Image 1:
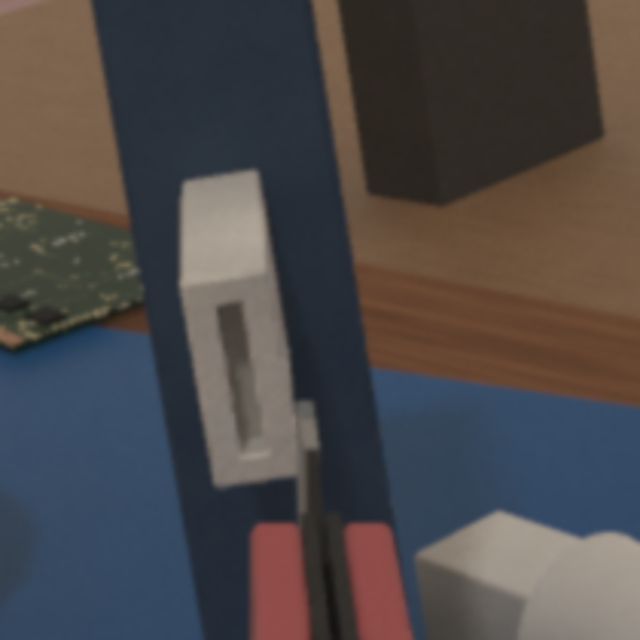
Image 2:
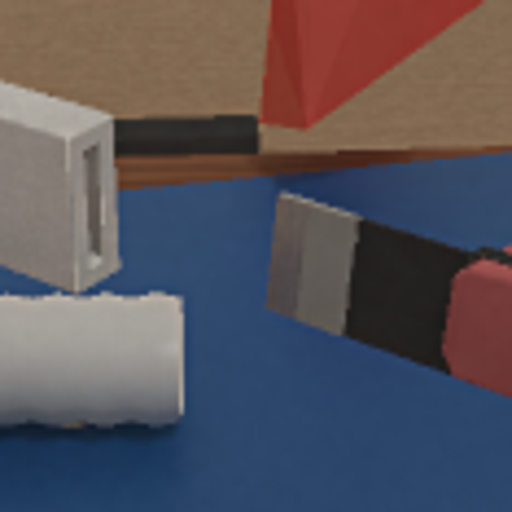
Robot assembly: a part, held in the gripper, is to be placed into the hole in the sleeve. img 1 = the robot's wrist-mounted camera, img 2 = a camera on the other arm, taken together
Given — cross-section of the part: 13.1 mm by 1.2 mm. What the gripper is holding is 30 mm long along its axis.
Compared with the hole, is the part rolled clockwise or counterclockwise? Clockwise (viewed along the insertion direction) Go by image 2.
clockwise
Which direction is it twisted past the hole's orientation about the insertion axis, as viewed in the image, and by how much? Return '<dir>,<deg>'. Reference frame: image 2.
clockwise,9
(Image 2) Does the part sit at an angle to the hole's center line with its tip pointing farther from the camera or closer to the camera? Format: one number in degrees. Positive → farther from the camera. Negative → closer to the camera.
0
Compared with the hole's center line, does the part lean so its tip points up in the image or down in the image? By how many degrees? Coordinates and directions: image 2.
0 degrees
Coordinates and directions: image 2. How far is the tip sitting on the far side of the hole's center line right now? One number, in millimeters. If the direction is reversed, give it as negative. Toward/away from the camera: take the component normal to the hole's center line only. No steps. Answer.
4
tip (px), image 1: (304, 477)
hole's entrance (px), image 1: (241, 381)
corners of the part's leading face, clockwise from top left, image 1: (297, 400), (312, 400), (310, 553), (296, 553)
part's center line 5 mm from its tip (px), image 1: (307, 502)
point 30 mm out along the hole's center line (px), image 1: (248, 518)
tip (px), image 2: (274, 251)
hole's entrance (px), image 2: (95, 206)
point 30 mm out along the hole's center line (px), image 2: (314, 283)
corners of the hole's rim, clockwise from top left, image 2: (85, 152), (99, 145), (105, 258), (92, 266)
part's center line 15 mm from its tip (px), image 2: (393, 291)
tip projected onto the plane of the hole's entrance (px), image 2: (122, 199)
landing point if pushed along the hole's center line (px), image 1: (293, 382)
